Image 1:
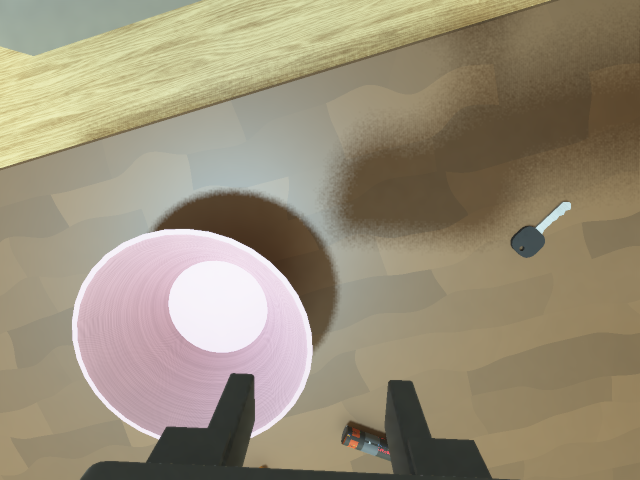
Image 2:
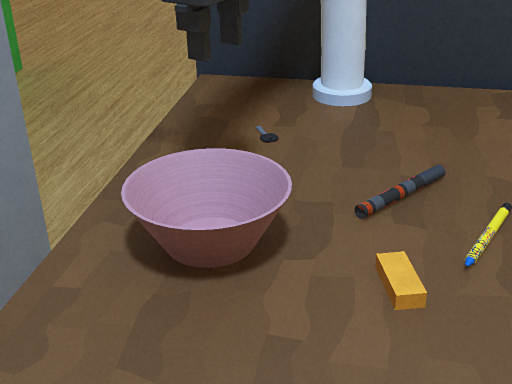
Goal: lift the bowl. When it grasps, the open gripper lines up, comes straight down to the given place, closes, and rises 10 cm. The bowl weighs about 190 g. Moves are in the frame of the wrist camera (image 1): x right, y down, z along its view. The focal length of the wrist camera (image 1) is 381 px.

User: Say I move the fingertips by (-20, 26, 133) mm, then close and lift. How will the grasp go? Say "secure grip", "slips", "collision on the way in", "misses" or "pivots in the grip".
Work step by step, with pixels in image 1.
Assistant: Open fingertips: (258, 358) and (327, 360)
Their height above the table: 47 mm
Way in: clear.
The fingers overlap it by 19 mm from their tips.
Width at the pads: 19 mm
Once gripped, the pads press on it about 15° from head-on.
Weight: about 190 g
Center of mass: (208, 321), 75 mm horizontally from the middle of where it's gripped
That's more twist than the pads can resist.
Answer: pivots in the grip

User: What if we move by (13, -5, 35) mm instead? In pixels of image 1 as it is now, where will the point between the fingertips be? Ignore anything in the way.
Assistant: (346, 358)

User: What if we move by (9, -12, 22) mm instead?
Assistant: (340, 352)

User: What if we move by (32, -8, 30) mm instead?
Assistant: (388, 356)

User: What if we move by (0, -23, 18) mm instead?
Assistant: (320, 329)
